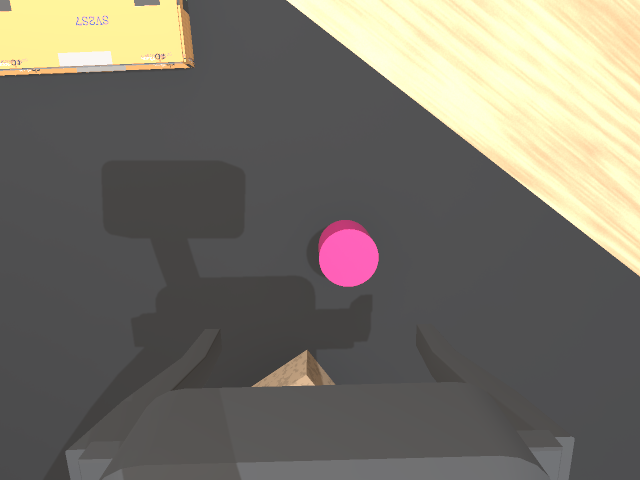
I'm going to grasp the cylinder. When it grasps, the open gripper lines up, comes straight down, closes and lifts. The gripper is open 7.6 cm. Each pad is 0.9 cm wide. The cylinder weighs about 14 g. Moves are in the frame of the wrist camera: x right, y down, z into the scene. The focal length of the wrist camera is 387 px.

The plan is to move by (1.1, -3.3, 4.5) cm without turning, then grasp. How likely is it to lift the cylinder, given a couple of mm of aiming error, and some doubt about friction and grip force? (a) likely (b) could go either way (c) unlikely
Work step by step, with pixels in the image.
Open fingertips: (264, 250) and (414, 247)
Their height above the table: 1.0 cm
Way in: clear.
The fingers overlap it by 1.4 cm from their tips.
Width at the pads: 2.8 cm
Once gripped, the pads press on it head-on.
Weight: about 14 g
Center of mass: (346, 251), 0.1 cm horizontally from the middle of where it's gripped
The pads can hold that.
Answer: a
